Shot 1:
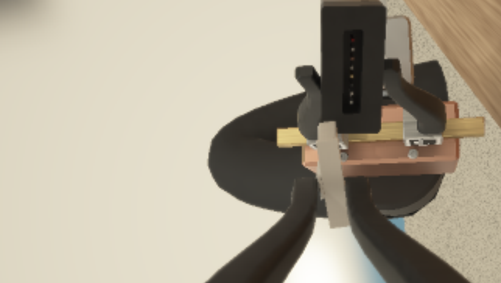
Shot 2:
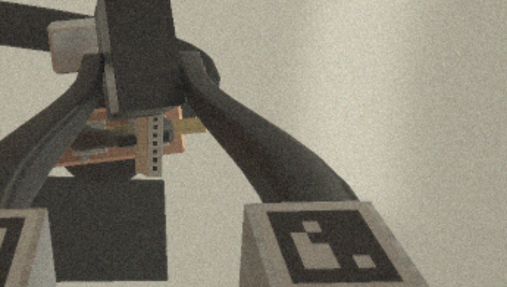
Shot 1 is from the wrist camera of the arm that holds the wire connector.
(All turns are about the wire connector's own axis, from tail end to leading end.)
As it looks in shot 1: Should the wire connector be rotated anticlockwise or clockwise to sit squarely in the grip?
clockwise

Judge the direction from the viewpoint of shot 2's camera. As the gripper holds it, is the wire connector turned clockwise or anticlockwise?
clockwise
